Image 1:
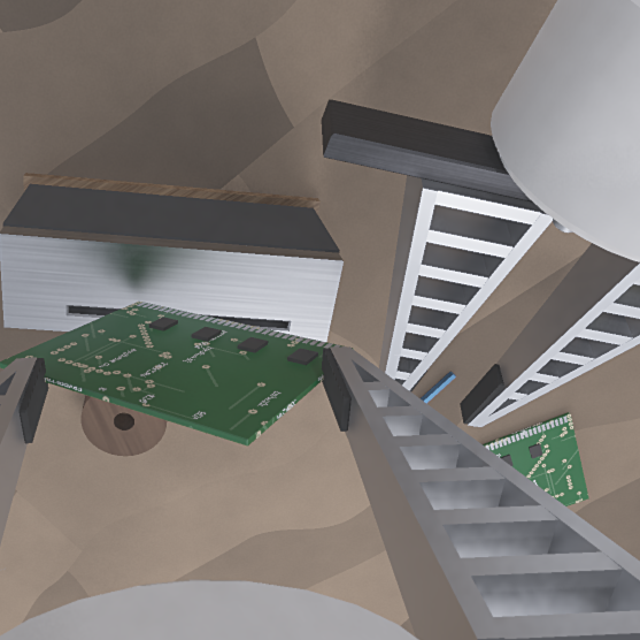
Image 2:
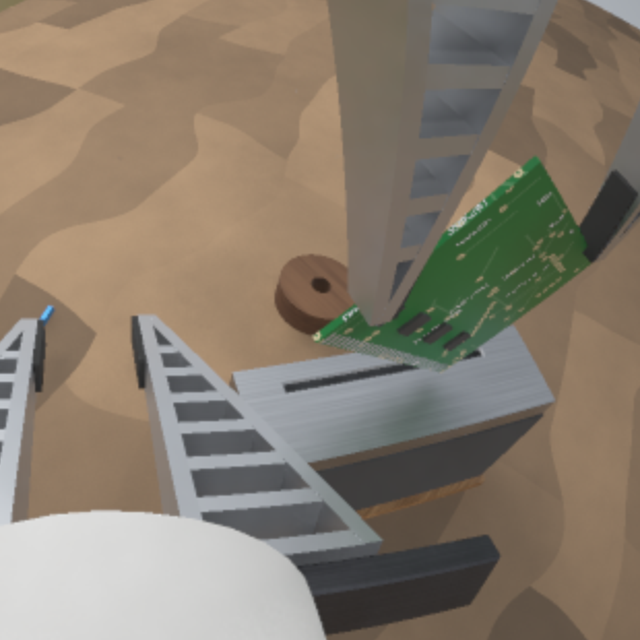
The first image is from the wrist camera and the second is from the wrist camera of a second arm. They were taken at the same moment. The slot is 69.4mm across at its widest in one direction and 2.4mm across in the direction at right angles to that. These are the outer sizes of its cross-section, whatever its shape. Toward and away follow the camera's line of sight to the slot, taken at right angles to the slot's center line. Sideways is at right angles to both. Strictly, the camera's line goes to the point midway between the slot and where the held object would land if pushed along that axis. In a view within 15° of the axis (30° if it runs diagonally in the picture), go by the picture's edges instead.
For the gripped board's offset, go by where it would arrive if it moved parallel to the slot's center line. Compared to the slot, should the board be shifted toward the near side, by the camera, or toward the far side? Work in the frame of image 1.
Toward the far side, 6.6 mm.

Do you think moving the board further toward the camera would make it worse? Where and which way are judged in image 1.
Yes

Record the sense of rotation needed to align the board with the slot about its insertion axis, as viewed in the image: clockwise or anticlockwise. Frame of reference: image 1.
clockwise

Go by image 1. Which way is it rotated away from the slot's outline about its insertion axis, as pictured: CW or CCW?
CCW

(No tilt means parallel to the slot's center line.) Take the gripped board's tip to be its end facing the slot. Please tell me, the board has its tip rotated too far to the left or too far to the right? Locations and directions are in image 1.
Too far to the right.

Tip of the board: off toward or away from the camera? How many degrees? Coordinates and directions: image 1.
Away, 10°

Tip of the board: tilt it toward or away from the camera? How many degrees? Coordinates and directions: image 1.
Toward, 10°

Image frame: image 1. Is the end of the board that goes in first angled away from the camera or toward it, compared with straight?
away

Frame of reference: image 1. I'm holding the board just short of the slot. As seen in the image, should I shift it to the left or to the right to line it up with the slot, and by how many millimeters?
To the left, 16.7 mm

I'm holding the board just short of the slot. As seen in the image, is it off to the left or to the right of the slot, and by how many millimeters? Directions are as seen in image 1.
To the right, 16.7 mm
